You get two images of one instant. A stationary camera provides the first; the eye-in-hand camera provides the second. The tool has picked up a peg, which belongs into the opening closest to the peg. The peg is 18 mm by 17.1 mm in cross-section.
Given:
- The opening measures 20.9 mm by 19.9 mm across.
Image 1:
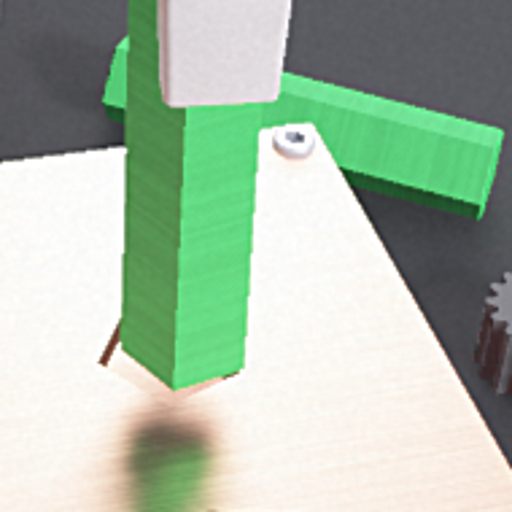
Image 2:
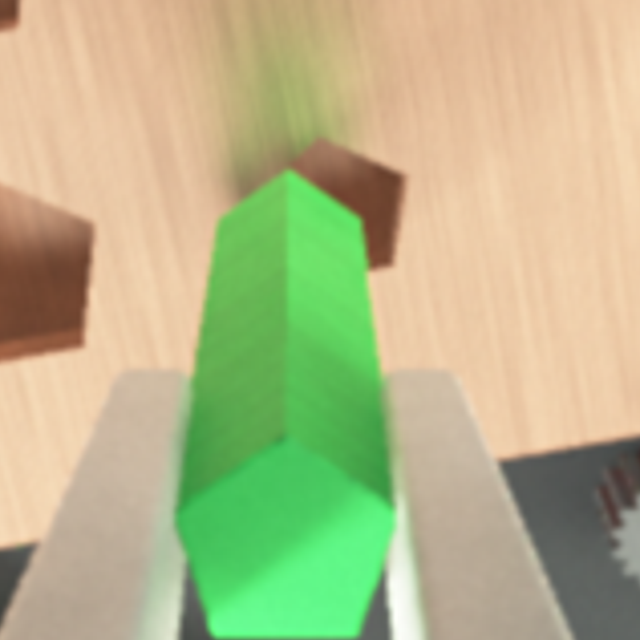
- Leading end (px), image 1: (185,346)
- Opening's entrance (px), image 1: (168,352)
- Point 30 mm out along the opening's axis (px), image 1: (190,193)
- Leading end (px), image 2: (288,240)
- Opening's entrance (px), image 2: (334,214)
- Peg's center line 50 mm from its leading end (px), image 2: (286,406)
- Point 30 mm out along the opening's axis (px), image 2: (345,311)
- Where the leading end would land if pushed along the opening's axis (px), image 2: (287,221)
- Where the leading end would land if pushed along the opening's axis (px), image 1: (180,381)
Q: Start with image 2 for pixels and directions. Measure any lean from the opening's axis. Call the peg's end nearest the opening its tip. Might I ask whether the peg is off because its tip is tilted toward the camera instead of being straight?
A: No
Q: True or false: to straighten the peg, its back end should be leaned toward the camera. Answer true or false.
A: false
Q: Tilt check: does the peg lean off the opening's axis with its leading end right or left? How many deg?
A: 0 degrees
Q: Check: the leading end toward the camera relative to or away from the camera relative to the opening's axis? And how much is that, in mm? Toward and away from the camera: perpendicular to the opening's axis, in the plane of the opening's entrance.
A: Away, 0.6 mm
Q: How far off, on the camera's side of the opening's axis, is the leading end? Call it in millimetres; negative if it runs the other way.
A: -0.6
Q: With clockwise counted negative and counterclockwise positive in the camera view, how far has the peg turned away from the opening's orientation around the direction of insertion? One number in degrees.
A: -11°
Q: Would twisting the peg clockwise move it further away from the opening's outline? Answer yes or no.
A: Yes
